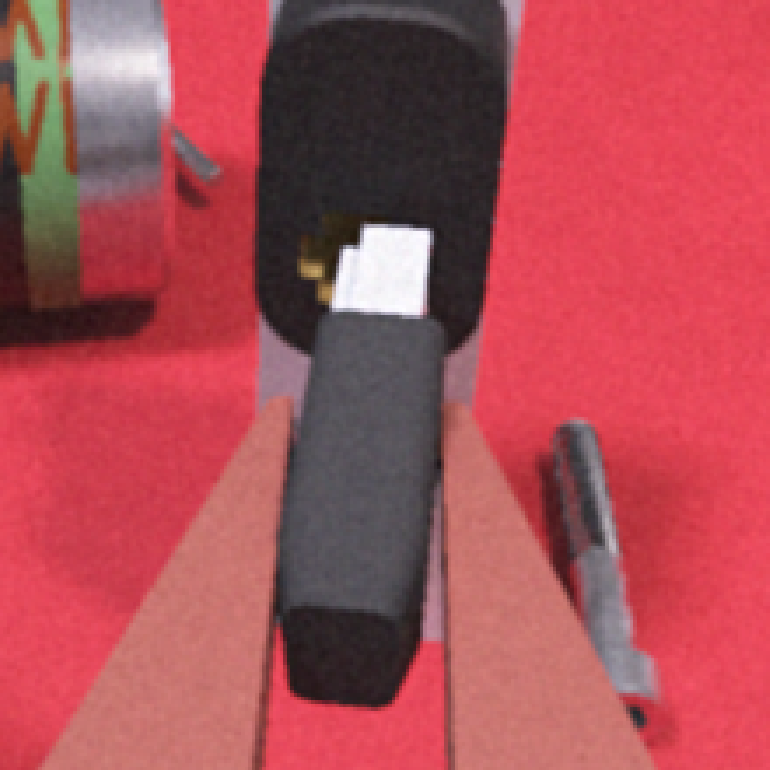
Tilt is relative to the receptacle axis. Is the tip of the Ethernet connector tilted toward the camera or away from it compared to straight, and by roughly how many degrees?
Toward the camera, 7°
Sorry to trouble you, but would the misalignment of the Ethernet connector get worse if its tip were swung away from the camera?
No
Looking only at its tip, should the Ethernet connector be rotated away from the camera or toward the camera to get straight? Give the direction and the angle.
Away from the camera, 7°
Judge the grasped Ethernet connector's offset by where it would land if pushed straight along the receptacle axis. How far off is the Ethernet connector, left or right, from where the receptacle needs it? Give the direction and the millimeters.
5 mm right
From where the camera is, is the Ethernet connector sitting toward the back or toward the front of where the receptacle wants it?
front
